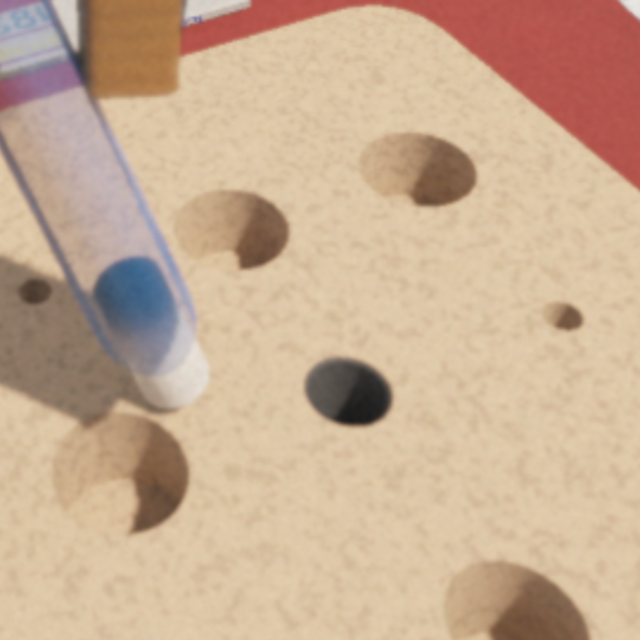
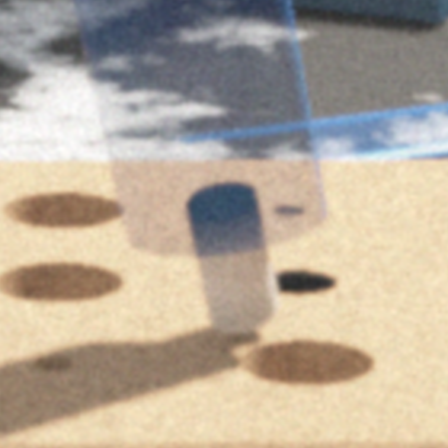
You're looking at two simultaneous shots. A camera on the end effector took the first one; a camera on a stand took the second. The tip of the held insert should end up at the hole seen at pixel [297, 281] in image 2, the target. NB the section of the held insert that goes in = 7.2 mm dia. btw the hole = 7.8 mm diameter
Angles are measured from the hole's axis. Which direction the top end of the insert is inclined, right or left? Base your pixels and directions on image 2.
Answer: It is inclined to the left.

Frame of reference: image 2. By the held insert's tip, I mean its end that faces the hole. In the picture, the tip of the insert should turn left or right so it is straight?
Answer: left

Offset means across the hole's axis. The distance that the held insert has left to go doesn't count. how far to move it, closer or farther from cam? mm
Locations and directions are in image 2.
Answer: farther, 15.8 mm

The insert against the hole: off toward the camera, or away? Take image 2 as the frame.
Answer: toward the camera

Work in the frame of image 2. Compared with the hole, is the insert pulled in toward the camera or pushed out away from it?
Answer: Pulled in

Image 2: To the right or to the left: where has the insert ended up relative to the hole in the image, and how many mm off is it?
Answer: To the left, 5.3 mm

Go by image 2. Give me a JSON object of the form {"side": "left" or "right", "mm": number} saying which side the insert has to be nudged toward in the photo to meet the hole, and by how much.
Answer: {"side": "right", "mm": 5.3}

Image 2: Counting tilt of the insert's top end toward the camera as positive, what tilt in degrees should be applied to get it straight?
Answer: -14°

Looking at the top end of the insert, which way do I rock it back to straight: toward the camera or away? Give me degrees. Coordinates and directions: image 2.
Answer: Away from the camera, 14°
